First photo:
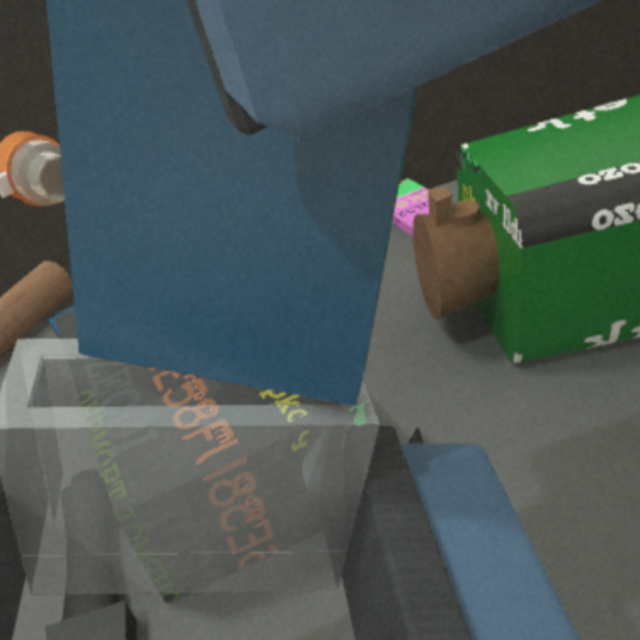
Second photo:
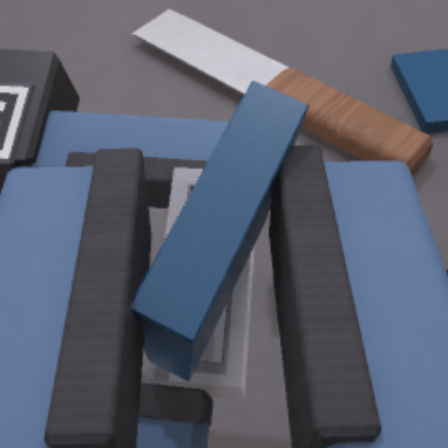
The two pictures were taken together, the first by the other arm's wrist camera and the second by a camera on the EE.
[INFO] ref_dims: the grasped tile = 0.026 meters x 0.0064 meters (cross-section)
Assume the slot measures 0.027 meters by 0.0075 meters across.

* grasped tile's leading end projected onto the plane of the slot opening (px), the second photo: (210, 290)
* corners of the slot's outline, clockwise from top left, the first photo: (43, 356), (321, 353), (336, 401), (31, 405)
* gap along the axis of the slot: 1 mm
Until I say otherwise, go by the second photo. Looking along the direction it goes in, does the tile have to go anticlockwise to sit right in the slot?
Yes
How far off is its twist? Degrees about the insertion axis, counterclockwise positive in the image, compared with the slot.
-21
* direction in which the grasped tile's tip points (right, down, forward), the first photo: [-0.01, 0.84, 0.55]
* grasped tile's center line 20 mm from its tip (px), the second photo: (215, 254)
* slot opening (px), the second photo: (204, 268)
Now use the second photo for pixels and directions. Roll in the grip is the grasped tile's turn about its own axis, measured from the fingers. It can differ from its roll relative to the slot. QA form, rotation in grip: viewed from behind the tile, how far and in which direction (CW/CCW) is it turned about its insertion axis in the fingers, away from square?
27° CW
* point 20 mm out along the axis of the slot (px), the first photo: (183, 159)
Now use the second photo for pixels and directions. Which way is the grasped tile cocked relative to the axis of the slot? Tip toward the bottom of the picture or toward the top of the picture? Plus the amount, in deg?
1 deg up
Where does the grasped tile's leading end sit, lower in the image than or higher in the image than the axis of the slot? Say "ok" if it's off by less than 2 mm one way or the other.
lower
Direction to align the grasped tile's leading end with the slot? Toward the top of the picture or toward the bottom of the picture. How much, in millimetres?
3 mm up
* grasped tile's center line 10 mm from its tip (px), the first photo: (223, 260)
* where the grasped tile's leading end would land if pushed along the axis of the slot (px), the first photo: (219, 370)
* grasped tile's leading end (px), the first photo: (219, 363)
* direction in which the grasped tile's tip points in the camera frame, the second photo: [-0.06, 0.44, 0.90]
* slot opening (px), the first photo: (183, 378)
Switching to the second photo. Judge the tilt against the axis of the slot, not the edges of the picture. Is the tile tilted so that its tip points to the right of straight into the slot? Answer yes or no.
no
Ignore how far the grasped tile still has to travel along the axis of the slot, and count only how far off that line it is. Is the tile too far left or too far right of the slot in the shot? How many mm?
Right, 1 mm
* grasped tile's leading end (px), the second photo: (209, 289)
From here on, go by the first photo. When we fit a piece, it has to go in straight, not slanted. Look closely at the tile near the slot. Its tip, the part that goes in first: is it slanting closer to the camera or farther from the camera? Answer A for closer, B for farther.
A
